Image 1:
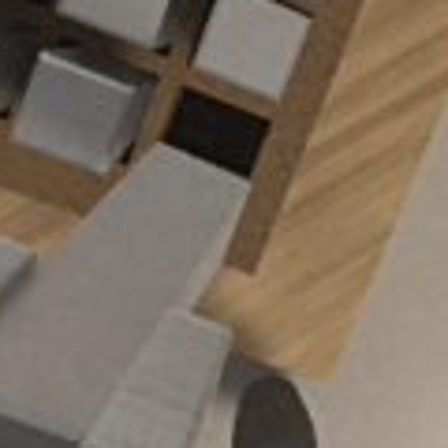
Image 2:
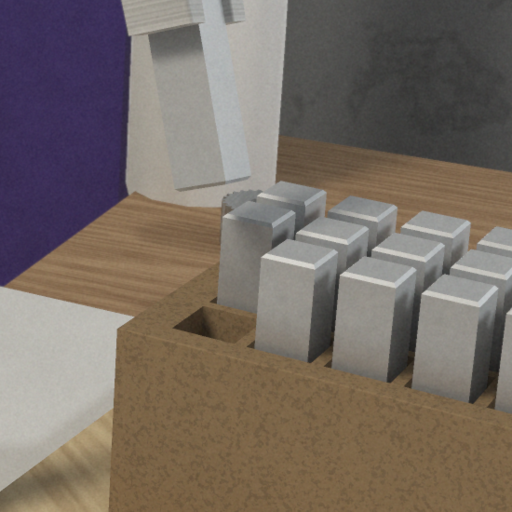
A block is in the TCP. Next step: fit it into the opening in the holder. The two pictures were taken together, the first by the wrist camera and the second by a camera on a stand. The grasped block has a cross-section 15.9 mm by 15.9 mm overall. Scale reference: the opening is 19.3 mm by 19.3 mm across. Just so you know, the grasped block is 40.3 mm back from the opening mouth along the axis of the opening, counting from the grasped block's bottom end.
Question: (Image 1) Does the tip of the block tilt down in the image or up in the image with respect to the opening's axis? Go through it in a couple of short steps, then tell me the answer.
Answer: Tip at (192, 200)
50 mm back along its center line: (61, 374)
If it were straight, that would be at (172, 277)
The difference has a component of 98.2 px down in the image
At about 8.21 px/mm, that's 98.2 / 8.21 = 12.0 mm
Its tail end leans asin(12.0 / 50) = 14° that way, so its tip points up in the image
Final answer: up
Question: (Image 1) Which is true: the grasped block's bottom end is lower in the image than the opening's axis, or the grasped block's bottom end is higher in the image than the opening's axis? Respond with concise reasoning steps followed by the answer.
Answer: Tip at (192, 200), opening at (209, 146)
Gap along the axis ≈ 40.3 mm
Pushed straight in, it lands at (202, 165)
Its miss has a component of 18.7 px down in the image
Scale that way ≈ 4.93 px/mm
Offset = 18.7 / 4.93 = 3.8 mm
Final answer: lower
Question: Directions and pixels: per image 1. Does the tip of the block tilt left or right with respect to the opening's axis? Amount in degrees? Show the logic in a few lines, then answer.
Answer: Tip at (192, 200)
50 mm back along its center line: (61, 374)
If it were straight, that would be at (172, 277)
The difference has a component of 124.3 px left
At about 9.09 px/mm, that's 124.3 / 9.09 = 13.7 mm
Its tail end leans asin(13.7 / 50) = 16° that way, so its tip points right
Final answer: right, 16°
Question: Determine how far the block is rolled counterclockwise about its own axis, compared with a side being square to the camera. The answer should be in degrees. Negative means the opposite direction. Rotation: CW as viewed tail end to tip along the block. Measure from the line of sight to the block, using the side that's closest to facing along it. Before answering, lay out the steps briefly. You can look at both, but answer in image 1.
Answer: Across its tip, its midline runs from (151, 183) to (233, 217)
Square to the camera, that would run from (156, 174) to (228, 225)
So it's rolled about 14° counterclockwise
Final answer: 14
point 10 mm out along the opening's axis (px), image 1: (207, 153)
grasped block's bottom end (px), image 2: (213, 185)
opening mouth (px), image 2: (218, 324)
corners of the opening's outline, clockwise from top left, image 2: (171, 328), (203, 306), (264, 320), (234, 343)
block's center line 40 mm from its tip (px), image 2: (189, 41)
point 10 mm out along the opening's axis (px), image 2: (220, 291)
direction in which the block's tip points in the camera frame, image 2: [0.17, 0.99, 0.03]
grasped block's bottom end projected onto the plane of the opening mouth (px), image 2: (205, 321)
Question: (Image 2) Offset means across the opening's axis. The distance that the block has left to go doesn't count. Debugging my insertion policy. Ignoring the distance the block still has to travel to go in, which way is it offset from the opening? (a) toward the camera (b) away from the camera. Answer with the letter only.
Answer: b
